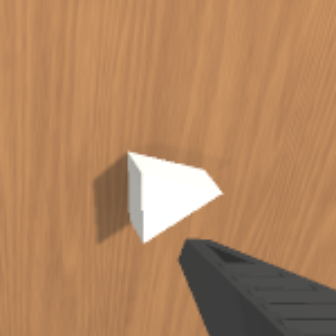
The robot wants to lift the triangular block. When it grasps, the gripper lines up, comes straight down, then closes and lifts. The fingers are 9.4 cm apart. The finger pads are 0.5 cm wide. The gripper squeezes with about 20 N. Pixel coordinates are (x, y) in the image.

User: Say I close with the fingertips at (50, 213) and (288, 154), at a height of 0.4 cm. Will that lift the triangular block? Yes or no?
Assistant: Yes
